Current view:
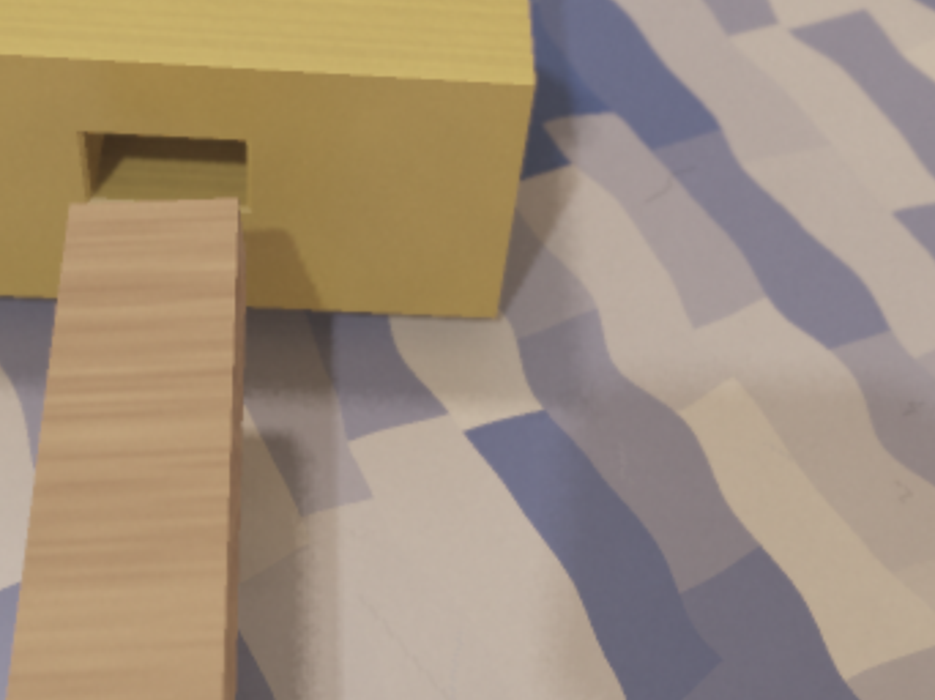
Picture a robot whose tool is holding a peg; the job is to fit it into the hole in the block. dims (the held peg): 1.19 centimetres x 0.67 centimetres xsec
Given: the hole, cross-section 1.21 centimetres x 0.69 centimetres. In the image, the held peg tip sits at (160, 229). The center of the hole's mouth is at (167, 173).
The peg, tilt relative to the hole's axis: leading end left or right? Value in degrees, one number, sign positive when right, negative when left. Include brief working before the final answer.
Leading end at (160, 229)
30 mm back along its center line: (134, 586)
If it were straight, that would be at (108, 585)
The difference has a component of 25.7 px right
At about 16.87 px/mm, that's 25.7 / 16.87 = 1.5 mm
Its rear end leans asin(1.5 / 30) = 3° that way, so its leading end points left
Answer: -3
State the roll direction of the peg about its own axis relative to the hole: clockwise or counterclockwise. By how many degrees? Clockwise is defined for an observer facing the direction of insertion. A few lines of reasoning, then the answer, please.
Across its leading end, its midline runs from (85, 232) to (236, 226)
Matched to the hole, that would run from (84, 228) to (236, 230)
So it's rolled about 4° counterclockwise
Answer: 4° counterclockwise
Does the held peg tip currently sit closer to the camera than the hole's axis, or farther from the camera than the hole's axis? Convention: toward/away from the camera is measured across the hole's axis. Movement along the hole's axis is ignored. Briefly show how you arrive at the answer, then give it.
Leading end at (160, 229), hole at (167, 173)
Gap along the axis ≈ 7.2 mm
Pushed straight in, it lands at (170, 161)
Its miss has a component of 12.5 px closer to the camera
Scale that way ≈ 9.45 px/mm
Offset = 12.5 / 9.45 = 1.3 mm
Answer: closer
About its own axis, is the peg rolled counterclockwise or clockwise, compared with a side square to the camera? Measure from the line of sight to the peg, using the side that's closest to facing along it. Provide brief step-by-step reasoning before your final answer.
Across its leading end, its midline runs from (85, 232) to (236, 226)
Square to the camera, that would run from (84, 222) to (236, 235)
So it's rolled about 10° counterclockwise
Answer: counterclockwise
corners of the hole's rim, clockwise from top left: (82, 135), (246, 144), (247, 209), (91, 201)
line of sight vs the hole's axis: 44°
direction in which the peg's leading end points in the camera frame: [-0.07, -0.77, 0.63]
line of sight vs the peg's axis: 46°
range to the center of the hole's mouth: 12.0 cm
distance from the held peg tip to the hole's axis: 1.3 mm
